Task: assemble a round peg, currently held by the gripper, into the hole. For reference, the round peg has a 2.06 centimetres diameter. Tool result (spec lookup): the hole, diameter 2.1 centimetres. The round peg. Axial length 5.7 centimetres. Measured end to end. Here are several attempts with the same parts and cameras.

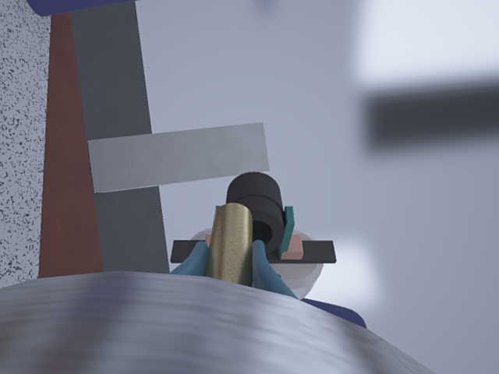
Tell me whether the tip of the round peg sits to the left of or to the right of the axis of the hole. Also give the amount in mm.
12.2 mm left
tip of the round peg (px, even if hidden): (233, 216)
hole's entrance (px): (254, 234)
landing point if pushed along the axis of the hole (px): (233, 215)
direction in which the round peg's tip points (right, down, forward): [0.00, -0.54, 0.84]

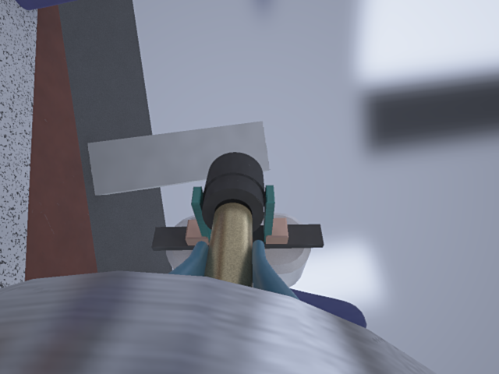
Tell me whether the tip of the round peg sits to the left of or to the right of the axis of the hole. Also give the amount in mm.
0.1 mm right
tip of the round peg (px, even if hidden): (233, 216)
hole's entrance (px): (233, 214)
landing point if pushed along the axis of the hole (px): (233, 214)
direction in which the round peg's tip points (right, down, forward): [0.00, -0.54, 0.84]
